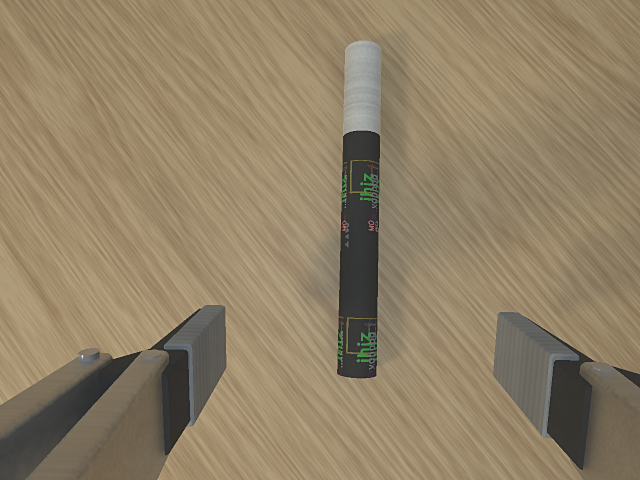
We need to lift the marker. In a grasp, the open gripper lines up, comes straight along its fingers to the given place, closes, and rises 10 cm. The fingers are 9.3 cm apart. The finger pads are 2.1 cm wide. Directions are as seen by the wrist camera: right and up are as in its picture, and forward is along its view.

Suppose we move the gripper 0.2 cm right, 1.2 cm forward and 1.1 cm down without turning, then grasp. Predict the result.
The fingers miss it, and close on air.

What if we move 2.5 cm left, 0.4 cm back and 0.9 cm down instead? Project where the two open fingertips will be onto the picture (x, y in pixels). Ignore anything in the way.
(148, 367) and (423, 375)

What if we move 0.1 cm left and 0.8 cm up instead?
(224, 314) and (492, 321)

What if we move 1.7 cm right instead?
(274, 337) and (543, 344)
